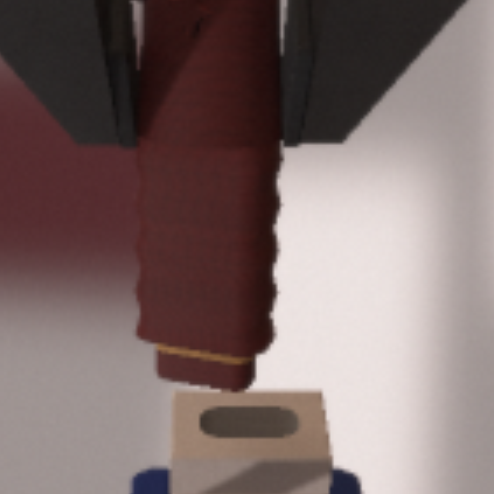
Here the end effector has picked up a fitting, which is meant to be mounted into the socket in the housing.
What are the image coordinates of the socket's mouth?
[249, 421]
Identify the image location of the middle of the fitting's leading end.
[205, 377]
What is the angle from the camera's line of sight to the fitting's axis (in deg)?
63
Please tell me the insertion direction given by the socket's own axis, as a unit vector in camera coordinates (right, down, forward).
[0.00, 0.83, 0.55]
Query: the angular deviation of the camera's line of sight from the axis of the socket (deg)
46
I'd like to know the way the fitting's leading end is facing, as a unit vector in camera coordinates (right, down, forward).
[-0.01, 0.95, 0.32]
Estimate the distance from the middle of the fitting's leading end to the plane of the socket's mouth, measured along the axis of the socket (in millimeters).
10.0
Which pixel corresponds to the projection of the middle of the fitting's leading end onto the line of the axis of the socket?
[251, 371]
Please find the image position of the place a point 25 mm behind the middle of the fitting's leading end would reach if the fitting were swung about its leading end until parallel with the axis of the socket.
[205, 231]
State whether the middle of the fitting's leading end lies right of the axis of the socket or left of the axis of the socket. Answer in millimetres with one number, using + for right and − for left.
-6.6
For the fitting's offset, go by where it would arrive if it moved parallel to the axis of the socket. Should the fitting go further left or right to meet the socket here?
right
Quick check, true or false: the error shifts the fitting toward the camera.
True
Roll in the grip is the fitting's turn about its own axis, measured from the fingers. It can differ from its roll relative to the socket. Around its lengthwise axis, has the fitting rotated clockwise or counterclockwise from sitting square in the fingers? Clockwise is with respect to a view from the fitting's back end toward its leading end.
clockwise
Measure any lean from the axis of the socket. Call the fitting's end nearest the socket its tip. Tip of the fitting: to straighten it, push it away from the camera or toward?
Away
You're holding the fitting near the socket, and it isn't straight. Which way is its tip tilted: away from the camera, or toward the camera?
toward
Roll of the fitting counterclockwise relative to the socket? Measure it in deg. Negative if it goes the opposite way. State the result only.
-20
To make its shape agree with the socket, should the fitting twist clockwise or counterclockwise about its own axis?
counterclockwise
